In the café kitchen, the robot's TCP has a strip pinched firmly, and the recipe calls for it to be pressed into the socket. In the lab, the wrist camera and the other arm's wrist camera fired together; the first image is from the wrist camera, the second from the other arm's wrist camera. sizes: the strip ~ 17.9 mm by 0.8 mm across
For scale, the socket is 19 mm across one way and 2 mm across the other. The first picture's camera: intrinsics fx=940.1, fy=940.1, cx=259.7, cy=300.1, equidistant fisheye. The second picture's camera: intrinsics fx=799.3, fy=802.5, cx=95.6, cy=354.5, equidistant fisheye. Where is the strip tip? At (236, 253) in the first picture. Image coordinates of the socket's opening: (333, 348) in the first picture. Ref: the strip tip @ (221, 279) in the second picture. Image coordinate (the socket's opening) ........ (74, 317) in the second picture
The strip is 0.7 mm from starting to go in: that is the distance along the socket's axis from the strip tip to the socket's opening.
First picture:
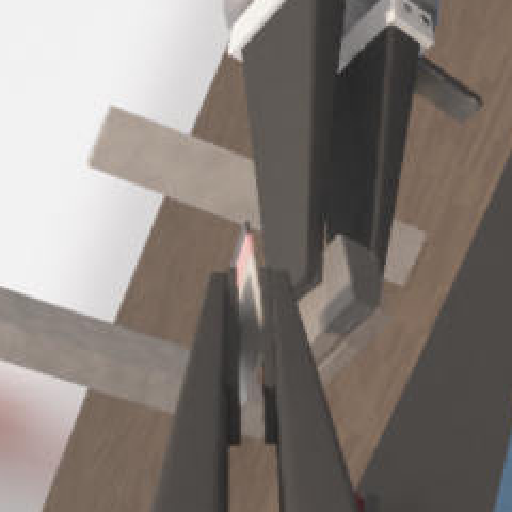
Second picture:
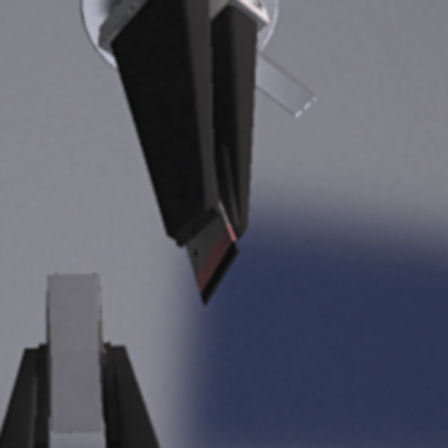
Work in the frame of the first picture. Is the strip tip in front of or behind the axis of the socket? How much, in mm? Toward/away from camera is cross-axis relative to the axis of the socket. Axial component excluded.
in front, 31.7 mm
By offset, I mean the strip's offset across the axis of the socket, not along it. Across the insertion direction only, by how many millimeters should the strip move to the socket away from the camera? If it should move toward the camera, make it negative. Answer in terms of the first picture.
+31.7 mm
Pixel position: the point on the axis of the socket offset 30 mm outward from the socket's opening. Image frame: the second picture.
(72, 236)
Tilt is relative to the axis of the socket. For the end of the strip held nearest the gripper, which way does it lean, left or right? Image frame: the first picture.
right
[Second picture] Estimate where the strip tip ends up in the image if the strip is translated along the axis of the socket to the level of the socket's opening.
(221, 281)
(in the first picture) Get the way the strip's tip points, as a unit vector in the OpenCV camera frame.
[-0.12, -0.70, 0.71]
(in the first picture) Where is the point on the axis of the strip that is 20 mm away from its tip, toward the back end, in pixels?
(246, 321)
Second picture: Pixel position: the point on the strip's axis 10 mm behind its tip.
(211, 252)
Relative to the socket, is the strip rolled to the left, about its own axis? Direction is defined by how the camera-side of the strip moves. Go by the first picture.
yes
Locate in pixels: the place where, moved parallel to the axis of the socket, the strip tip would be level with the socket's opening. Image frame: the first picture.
(236, 251)
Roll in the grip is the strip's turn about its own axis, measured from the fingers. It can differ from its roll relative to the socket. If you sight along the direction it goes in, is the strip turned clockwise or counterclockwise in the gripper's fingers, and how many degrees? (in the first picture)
Clockwise, 15 degrees
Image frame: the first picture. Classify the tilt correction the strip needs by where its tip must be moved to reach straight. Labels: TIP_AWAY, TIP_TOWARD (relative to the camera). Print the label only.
TIP_AWAY
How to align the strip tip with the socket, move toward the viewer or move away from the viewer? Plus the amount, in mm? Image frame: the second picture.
away, 6.5 mm
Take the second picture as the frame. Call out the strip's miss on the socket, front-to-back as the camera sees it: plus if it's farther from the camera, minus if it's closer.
-6.5 mm
